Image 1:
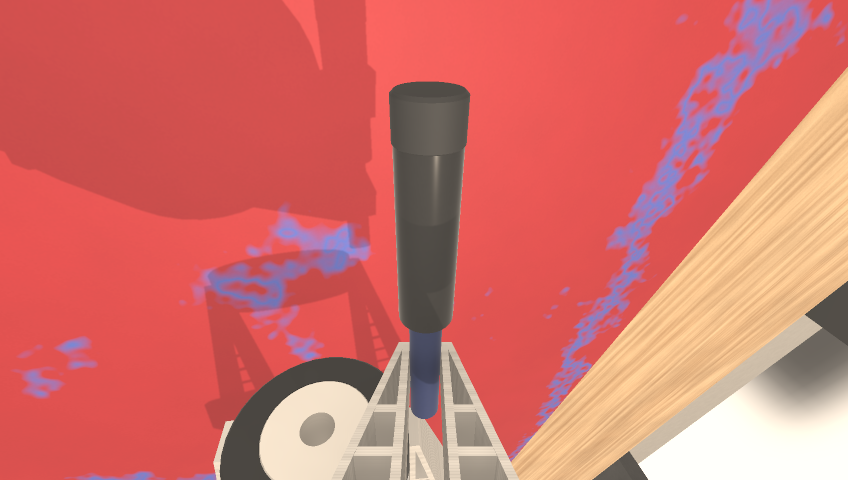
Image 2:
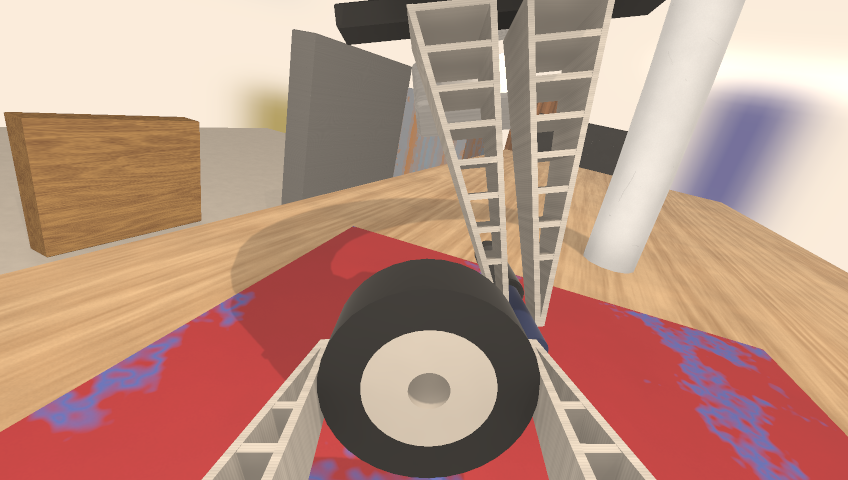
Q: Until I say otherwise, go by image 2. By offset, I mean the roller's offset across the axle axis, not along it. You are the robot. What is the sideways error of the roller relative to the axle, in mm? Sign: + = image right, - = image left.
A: -25.6 mm

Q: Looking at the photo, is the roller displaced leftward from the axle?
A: Yes

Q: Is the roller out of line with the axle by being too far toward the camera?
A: Yes

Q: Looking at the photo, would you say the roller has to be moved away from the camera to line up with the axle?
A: Yes

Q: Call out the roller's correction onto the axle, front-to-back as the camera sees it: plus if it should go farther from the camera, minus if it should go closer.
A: +9.5 mm
